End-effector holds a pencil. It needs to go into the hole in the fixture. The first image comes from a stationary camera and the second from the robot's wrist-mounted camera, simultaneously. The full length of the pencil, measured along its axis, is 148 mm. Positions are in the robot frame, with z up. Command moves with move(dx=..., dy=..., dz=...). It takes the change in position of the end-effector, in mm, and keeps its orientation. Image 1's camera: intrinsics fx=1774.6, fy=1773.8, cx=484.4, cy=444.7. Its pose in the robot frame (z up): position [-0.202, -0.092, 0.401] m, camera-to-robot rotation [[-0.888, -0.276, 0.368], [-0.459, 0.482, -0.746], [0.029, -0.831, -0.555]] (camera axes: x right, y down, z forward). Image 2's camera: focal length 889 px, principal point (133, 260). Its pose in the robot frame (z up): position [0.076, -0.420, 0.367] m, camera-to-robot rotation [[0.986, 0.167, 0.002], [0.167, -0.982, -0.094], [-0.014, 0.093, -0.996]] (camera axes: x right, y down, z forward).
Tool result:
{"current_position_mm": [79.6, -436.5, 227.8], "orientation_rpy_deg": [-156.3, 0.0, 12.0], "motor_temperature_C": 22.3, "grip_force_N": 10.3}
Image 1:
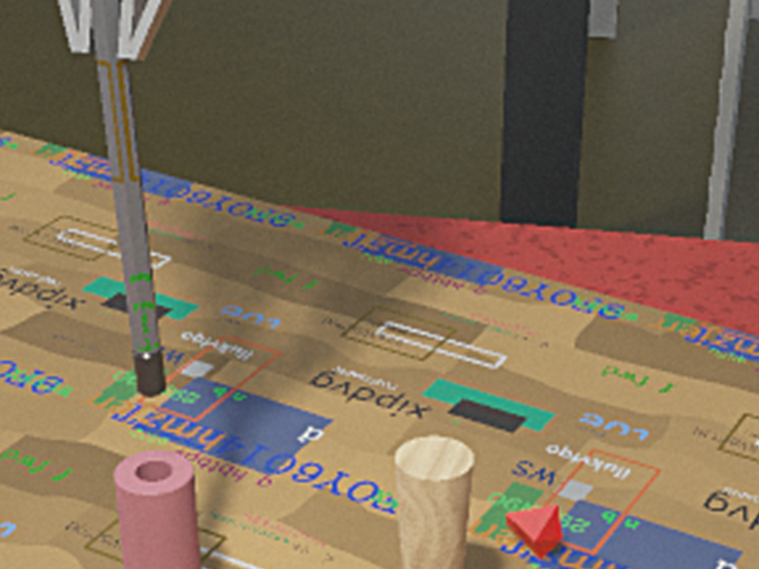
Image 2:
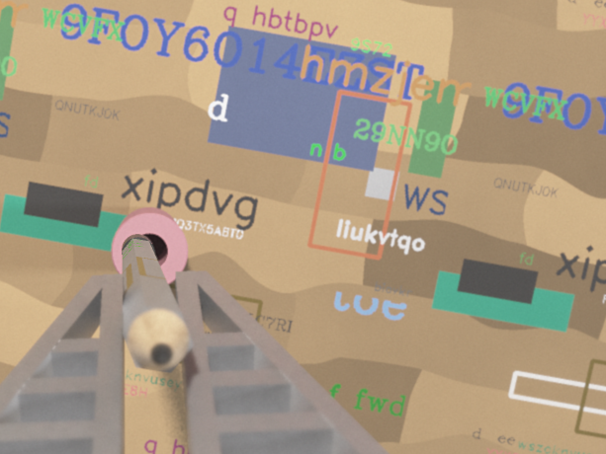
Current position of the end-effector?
[79.6, -436.5, 227.8]
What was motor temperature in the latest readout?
22.3 C
